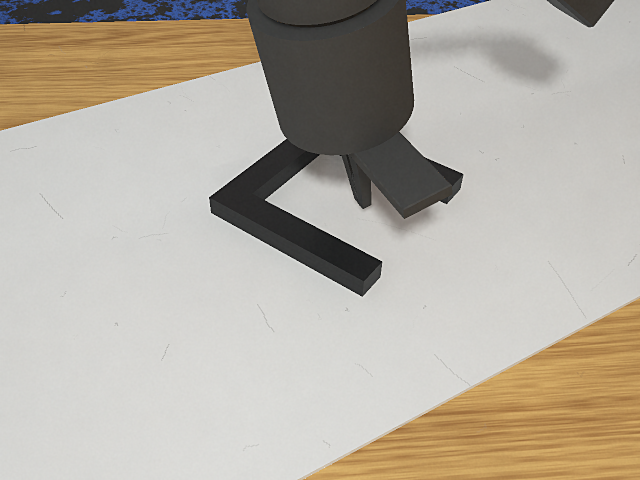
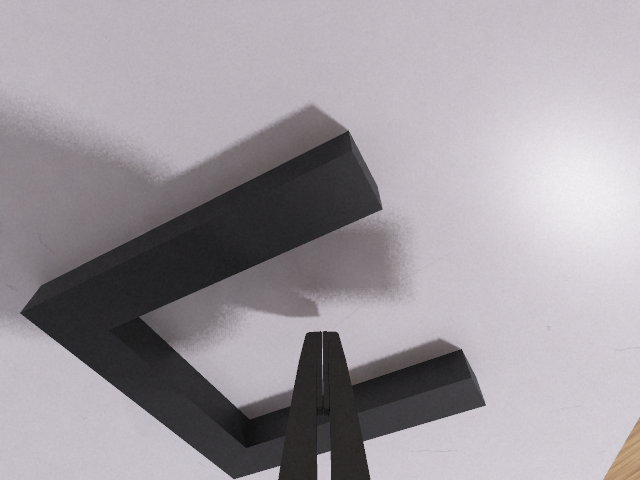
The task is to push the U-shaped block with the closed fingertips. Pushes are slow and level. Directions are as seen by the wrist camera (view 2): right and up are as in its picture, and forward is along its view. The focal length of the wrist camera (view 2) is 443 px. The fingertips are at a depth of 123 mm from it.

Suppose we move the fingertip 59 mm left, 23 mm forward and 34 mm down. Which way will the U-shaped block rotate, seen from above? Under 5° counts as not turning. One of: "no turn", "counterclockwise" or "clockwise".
no turn

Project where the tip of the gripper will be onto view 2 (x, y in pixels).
[141, 422]
